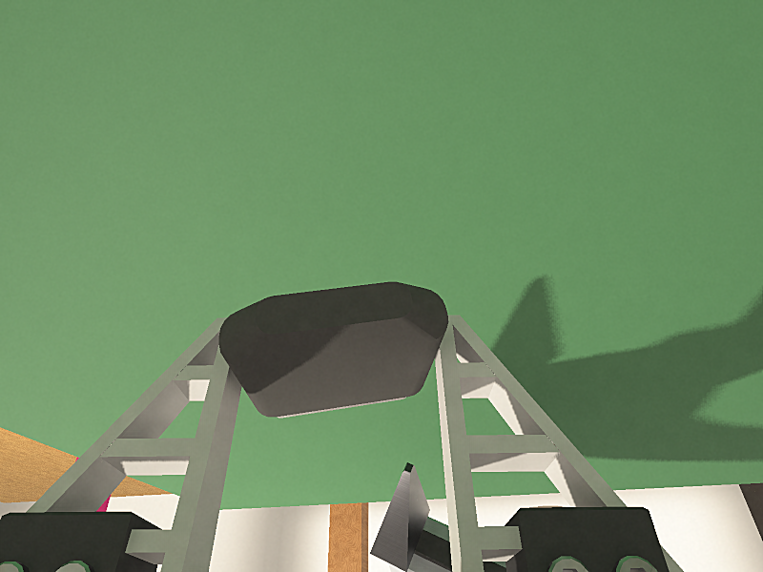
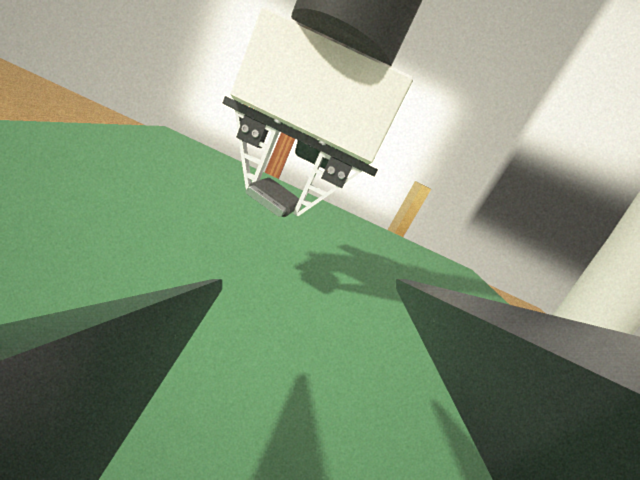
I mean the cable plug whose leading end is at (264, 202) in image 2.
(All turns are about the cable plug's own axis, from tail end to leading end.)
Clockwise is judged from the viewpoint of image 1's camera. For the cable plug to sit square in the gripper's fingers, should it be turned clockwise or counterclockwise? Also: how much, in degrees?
9.2° clockwise
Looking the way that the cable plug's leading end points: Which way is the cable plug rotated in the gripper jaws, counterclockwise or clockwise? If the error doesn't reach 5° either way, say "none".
Counterclockwise
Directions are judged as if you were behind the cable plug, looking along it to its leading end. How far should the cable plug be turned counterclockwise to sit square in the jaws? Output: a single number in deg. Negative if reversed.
-9.2
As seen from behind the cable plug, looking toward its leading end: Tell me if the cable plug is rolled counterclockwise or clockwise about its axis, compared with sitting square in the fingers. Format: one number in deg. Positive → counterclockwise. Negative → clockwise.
9.2
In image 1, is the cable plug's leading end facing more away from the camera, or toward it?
Away
